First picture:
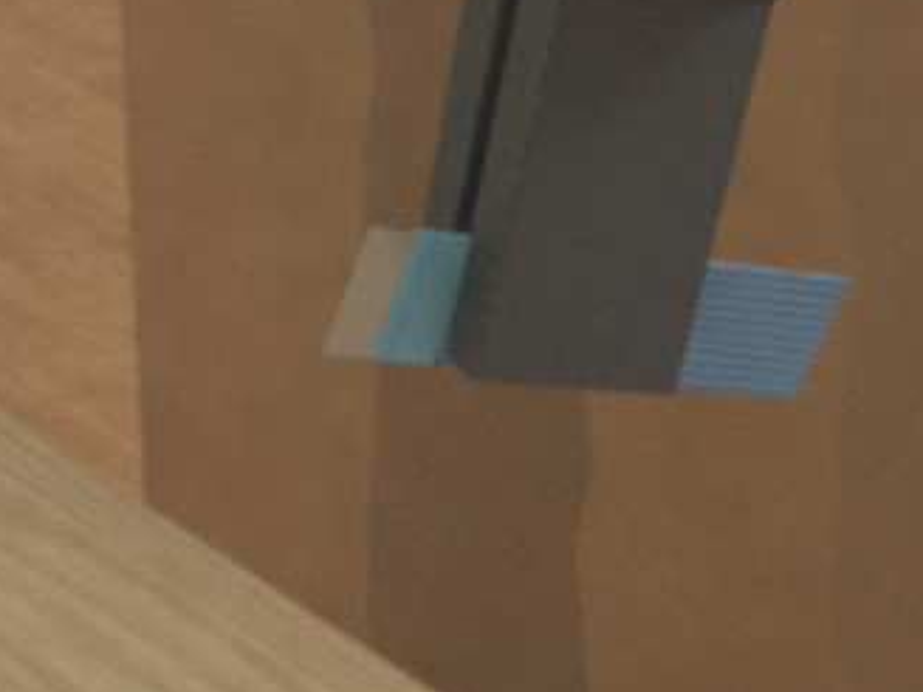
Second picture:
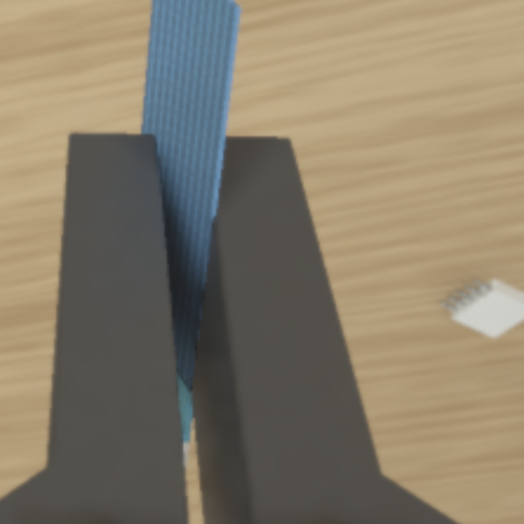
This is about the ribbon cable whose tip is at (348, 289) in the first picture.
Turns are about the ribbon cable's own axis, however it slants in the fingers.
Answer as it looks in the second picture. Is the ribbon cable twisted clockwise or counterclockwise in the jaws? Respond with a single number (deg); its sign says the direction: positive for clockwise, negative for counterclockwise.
-19
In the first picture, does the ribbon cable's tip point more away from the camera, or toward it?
Toward
